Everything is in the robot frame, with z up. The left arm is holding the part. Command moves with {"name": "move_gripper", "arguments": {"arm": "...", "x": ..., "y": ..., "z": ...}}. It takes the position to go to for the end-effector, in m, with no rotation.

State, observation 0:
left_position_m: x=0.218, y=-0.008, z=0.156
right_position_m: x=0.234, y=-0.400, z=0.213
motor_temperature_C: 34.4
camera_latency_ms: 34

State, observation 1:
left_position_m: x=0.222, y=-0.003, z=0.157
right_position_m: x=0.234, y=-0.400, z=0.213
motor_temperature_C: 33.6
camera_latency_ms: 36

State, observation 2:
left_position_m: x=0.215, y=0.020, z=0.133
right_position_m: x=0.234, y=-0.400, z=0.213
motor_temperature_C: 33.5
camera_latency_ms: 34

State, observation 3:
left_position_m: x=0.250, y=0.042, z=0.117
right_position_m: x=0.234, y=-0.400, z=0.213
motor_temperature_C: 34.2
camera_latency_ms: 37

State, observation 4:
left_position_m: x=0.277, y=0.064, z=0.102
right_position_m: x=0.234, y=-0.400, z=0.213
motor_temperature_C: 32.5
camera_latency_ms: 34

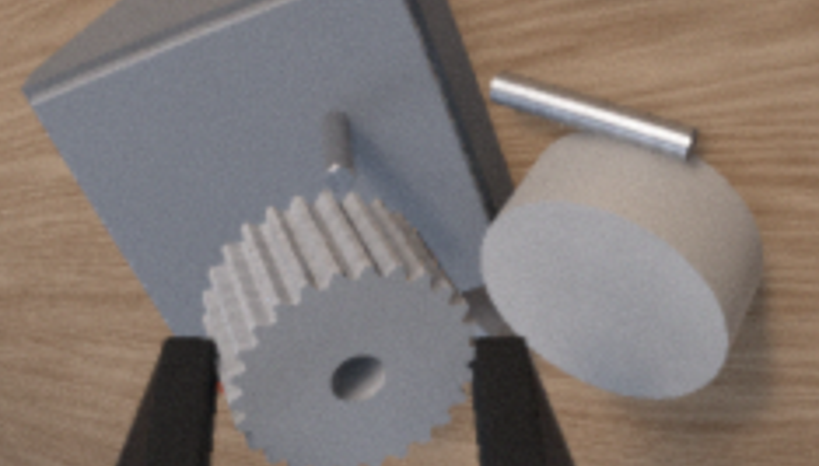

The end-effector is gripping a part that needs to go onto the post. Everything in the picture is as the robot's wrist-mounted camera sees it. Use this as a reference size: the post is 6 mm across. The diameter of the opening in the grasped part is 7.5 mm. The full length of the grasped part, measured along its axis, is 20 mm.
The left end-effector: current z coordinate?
0.102
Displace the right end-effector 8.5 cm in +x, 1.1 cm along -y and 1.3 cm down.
{"name": "move_gripper", "arguments": {"arm": "right", "x": 0.319, "y": -0.411, "z": 0.200}}
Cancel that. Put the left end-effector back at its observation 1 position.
{"name": "move_gripper", "arguments": {"arm": "left", "x": 0.222, "y": -0.003, "z": 0.157}}
